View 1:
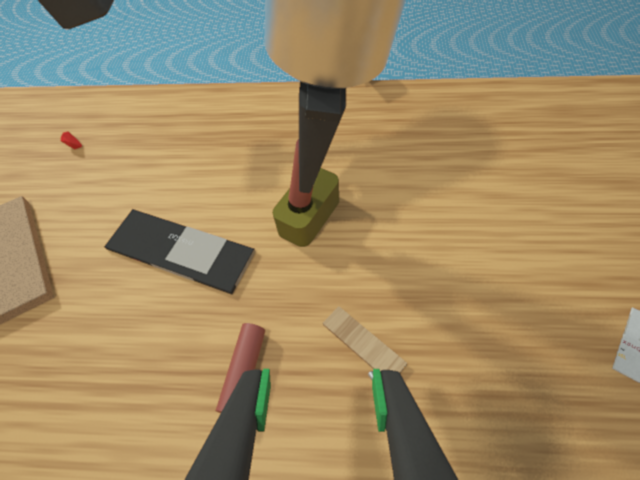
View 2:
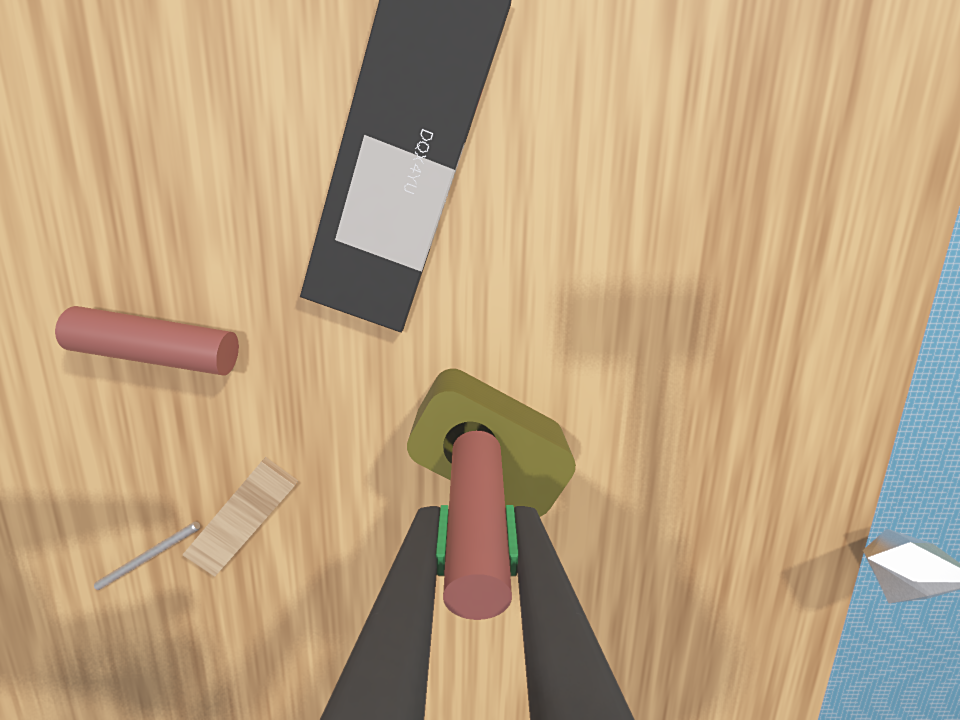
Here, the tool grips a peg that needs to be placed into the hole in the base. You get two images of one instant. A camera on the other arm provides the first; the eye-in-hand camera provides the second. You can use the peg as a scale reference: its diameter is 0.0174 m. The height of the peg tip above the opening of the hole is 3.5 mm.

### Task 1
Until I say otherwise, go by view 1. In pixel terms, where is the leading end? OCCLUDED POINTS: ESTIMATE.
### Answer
(299, 198)
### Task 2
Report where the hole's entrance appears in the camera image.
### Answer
(300, 203)
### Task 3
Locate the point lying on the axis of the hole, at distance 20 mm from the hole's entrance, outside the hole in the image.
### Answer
(297, 187)
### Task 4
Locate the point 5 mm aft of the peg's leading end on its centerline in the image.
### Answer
(300, 194)
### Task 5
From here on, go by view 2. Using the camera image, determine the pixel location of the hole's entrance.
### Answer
(470, 446)
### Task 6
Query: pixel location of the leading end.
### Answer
(476, 450)
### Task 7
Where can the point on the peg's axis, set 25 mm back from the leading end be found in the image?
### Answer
(476, 500)
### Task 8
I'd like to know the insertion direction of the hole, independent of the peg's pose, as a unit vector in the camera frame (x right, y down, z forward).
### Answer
[0.00, -0.26, 0.96]
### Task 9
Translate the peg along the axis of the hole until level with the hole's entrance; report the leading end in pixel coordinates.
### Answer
(476, 446)
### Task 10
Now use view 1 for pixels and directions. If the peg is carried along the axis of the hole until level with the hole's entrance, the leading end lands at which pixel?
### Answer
(300, 200)
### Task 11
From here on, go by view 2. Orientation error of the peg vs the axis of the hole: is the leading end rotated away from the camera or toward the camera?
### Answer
toward
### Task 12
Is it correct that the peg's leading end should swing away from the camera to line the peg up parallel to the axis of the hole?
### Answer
yes
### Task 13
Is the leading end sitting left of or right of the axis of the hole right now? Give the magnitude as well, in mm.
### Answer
2 mm right
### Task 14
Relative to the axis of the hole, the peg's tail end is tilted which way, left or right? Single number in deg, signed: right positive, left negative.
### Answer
0
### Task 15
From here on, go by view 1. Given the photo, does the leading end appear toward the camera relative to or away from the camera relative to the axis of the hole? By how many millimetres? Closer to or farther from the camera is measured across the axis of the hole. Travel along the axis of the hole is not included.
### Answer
2 mm away
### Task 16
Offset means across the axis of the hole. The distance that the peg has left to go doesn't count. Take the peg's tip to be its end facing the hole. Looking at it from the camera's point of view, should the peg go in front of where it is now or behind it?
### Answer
front
